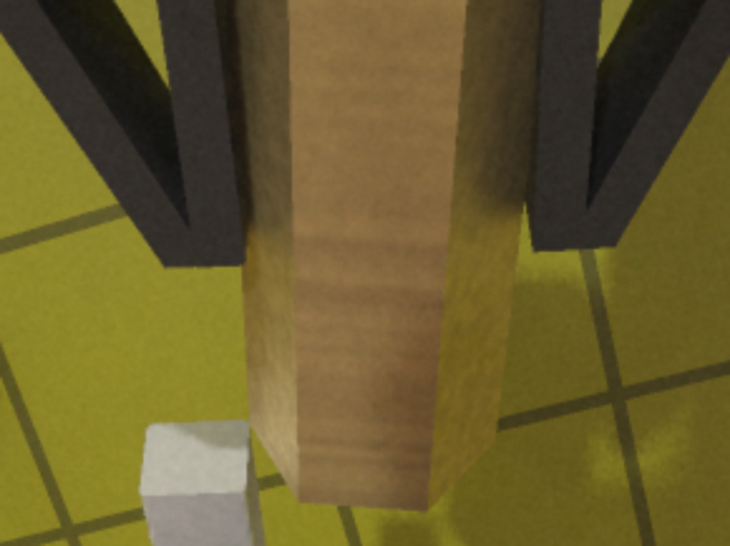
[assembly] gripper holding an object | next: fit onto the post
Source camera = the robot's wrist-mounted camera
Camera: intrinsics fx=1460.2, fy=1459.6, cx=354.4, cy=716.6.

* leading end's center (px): (371, 435)
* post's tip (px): (195, 457)
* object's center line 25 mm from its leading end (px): (385, 29)
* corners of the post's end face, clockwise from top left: (147, 424), (249, 419), (245, 491), (139, 496)
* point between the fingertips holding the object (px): (387, 212)
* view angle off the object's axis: 48°
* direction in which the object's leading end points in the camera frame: [-0.02, 0.60, 0.80]
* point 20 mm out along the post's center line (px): (140, 156)

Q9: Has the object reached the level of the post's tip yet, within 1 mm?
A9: yes
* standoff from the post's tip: 0.1 cm
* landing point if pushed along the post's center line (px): (372, 443)
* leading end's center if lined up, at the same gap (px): (194, 449)

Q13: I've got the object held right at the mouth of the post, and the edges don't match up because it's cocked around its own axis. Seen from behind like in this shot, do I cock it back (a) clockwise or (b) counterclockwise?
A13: b

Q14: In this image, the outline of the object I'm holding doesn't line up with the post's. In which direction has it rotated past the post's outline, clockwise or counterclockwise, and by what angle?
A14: Clockwise, 5°.

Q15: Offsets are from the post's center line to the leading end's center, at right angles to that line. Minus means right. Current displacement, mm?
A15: -11 mm

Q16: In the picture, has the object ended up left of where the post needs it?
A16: No
